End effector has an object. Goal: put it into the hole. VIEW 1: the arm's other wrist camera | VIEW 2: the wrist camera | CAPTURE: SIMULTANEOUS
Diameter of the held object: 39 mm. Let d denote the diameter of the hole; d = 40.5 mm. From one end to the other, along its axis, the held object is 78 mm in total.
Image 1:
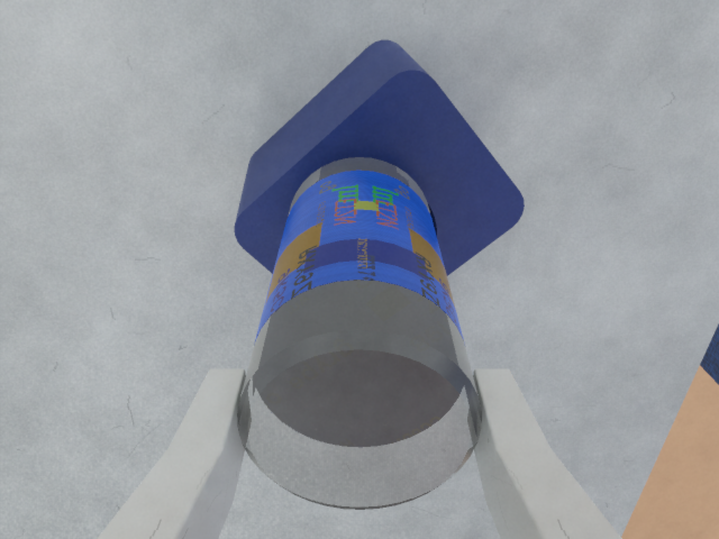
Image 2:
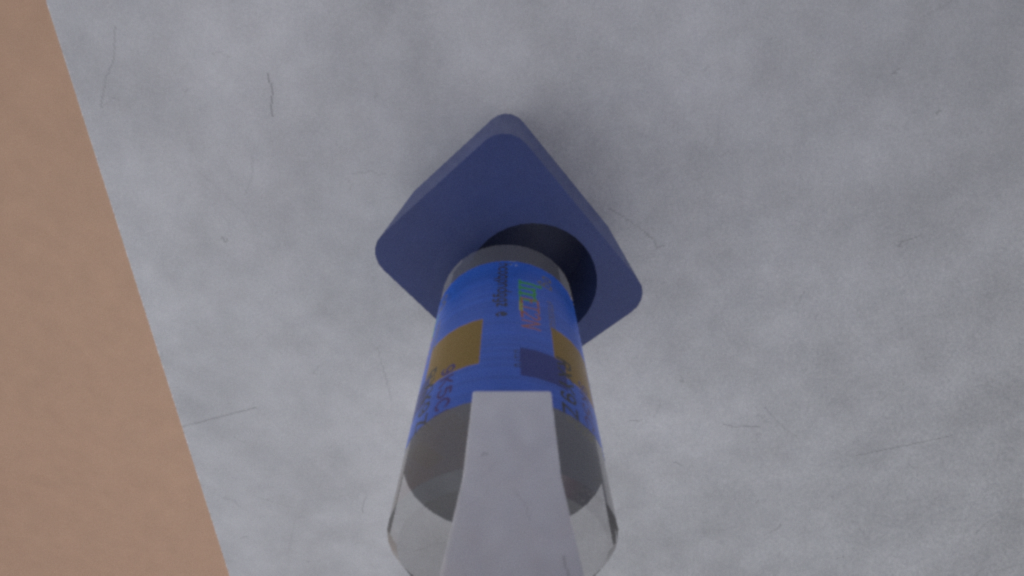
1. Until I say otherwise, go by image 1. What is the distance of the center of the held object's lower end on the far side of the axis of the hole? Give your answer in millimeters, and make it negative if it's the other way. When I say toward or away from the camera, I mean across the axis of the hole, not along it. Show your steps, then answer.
Image 1: leading end at (359, 222), hole at (368, 240)
Image 2: leading end at (506, 299), hole at (531, 285)
Let g be the gap along the axis, d the offset away from image 1's camera, and s the offset to the right in image 1
s ≈ -1.4 mm
In image 1 it looks -5.5 mm out along the axis: 0.47 g + 0.88 d + 0.01 s = -5.5
In image 2 it looks -8.0 mm across the axis (right is positive): 0.99 d - 0.11 s = -8.0
Solving: g = 3.7 mm, d = -8.2 mm
So: -8.2
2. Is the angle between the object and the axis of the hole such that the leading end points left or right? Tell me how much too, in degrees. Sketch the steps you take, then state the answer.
Leading end at (359, 222)
50 mm back along its center line: (359, 329)
If it were straight, that would be at (382, 328)
The difference has a component of 22.9 px left
At about 4.97 px/mm, that's 22.9 / 4.97 = 4.6 mm
Its back end leans asin(4.6 / 50) = 5° that way, so its leading end points right
So: Right, 5 degrees
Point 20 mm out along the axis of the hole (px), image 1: (376, 275)
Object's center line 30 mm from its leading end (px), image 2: (505, 363)
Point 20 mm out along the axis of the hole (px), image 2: (534, 316)
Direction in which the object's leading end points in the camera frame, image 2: [0.00, -0.52, 0.86]
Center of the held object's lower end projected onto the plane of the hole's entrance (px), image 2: (507, 294)
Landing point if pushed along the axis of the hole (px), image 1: (358, 216)
